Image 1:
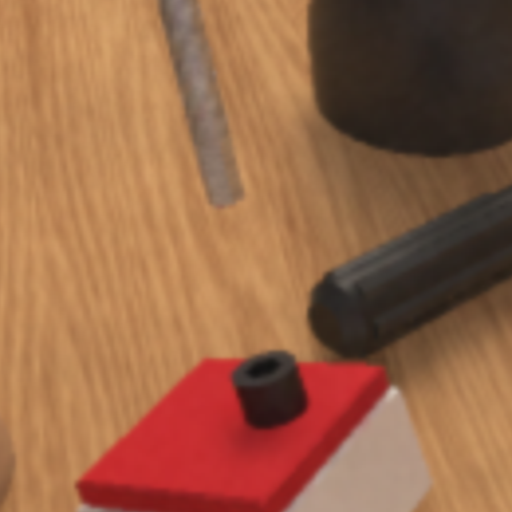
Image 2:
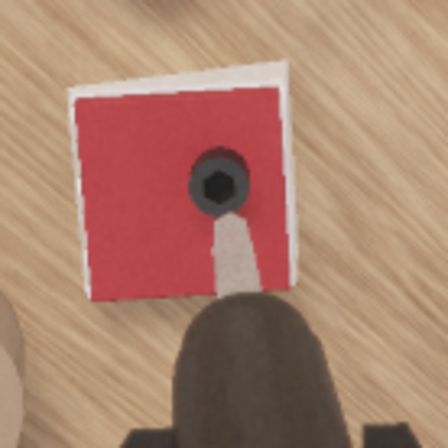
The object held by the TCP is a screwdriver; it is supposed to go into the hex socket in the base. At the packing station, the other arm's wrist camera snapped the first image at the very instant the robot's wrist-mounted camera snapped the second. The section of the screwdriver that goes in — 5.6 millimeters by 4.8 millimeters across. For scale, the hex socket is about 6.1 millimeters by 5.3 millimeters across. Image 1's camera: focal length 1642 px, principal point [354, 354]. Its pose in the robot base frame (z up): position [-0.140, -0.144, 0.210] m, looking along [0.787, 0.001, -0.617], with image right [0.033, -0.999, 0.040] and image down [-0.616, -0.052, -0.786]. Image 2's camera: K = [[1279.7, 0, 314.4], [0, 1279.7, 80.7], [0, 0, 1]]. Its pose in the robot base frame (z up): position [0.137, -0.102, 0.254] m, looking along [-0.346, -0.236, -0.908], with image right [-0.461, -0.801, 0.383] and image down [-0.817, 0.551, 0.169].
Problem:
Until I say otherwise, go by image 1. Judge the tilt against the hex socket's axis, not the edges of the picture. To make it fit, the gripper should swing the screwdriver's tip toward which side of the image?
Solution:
Right

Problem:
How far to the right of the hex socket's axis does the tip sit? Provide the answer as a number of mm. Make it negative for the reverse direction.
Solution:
3

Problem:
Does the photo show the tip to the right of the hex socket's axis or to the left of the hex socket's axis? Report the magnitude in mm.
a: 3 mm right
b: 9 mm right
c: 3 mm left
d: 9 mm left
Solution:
a
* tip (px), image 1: [227, 201]
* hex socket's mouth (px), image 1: [263, 368]
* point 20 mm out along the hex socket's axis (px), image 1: [224, 252]
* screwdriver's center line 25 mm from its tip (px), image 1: [186, 35]
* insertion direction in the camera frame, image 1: [0.26, 0.85, 0.46]
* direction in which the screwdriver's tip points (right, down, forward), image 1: [0.19, 0.87, 0.46]
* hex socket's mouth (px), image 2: [219, 187]
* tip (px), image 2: [230, 230]
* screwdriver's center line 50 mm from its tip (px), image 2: [247, 352]
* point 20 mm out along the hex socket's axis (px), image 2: [215, 224]
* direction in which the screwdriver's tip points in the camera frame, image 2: [-0.10, -0.15, 0.98]
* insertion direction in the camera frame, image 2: [-0.05, -0.20, 0.98]
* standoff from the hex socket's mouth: 28 mm
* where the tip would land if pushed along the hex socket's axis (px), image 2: [233, 178]
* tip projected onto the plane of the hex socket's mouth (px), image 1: [280, 364]
